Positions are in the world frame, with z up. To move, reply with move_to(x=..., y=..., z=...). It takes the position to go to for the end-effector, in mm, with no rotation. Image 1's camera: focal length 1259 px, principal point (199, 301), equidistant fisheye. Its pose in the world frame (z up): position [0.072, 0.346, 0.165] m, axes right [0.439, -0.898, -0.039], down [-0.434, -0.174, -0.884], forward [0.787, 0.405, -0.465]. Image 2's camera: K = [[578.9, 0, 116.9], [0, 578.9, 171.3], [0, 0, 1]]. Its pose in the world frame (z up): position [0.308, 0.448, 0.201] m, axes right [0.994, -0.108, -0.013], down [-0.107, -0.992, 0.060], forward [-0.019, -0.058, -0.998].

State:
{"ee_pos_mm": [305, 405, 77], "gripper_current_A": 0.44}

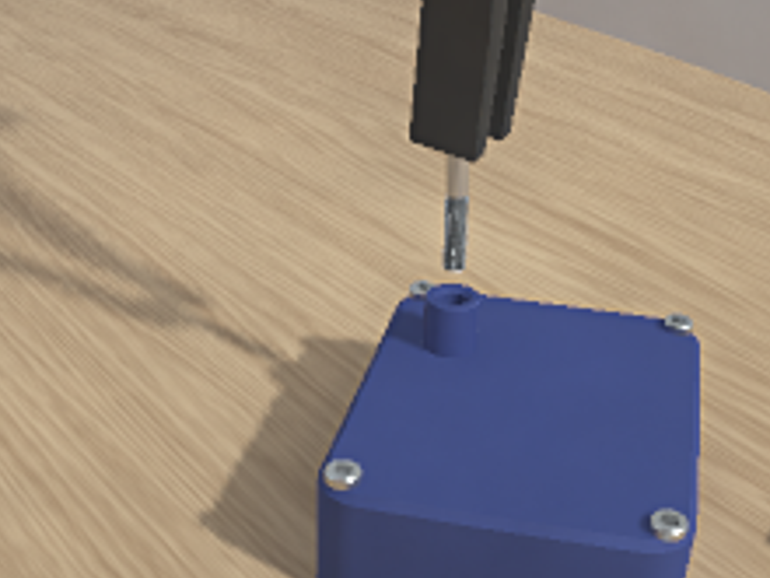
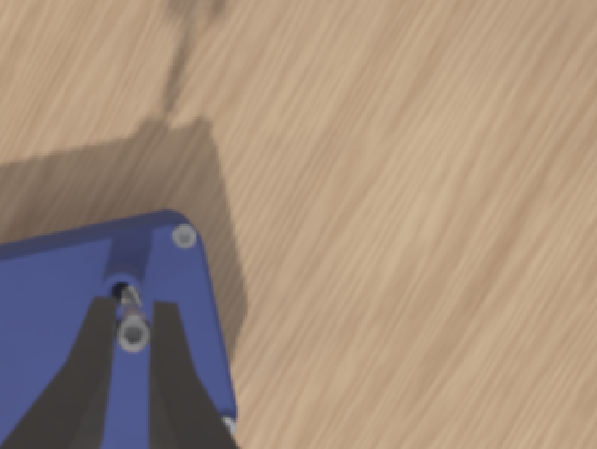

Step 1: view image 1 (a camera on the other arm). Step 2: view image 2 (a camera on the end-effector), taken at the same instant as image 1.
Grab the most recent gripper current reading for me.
0.44 A
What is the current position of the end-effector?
[305, 405, 77]
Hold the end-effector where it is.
move_to(x=305, y=405, z=77)
